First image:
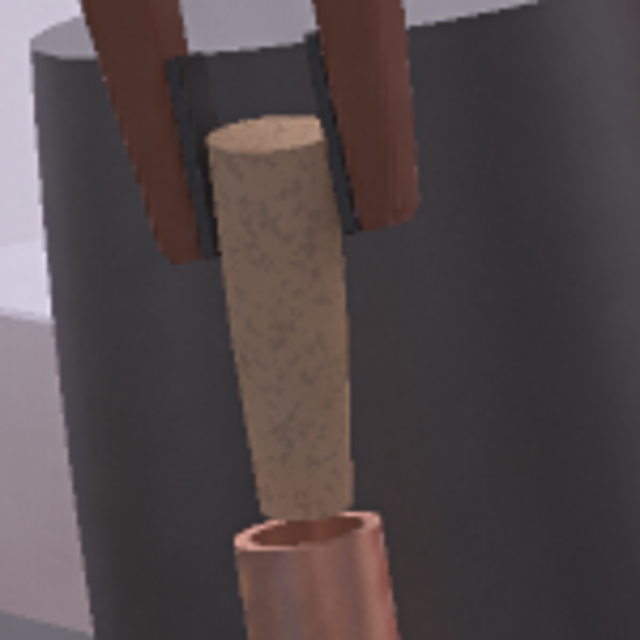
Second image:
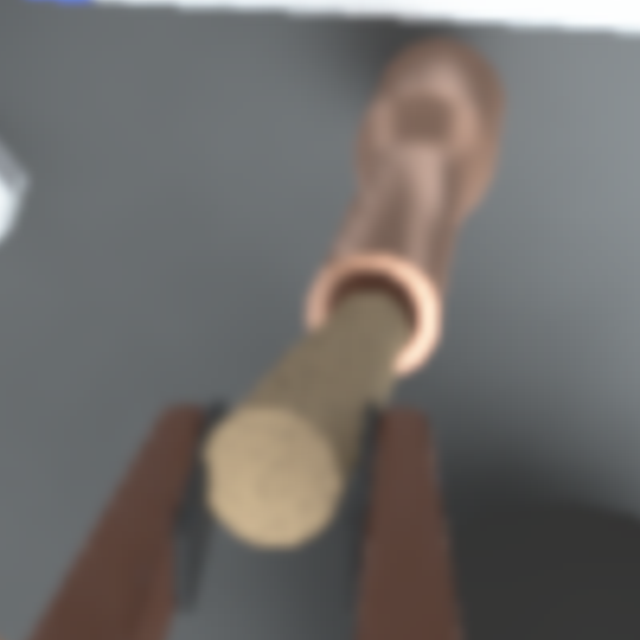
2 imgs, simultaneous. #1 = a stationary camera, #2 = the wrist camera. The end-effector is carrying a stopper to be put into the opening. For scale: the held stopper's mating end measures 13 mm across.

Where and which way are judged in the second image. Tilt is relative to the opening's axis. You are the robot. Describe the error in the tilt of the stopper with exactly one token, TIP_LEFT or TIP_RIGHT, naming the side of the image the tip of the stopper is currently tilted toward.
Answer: TIP_RIGHT

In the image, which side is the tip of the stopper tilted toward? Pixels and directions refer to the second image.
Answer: Right

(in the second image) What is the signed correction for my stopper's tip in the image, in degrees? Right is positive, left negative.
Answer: -6.5°

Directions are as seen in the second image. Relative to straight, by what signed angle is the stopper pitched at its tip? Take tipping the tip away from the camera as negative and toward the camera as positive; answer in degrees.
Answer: -4.1°

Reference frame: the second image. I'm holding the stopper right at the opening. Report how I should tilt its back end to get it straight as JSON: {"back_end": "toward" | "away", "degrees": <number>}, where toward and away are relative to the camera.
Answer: {"back_end": "away", "degrees": 4.1}
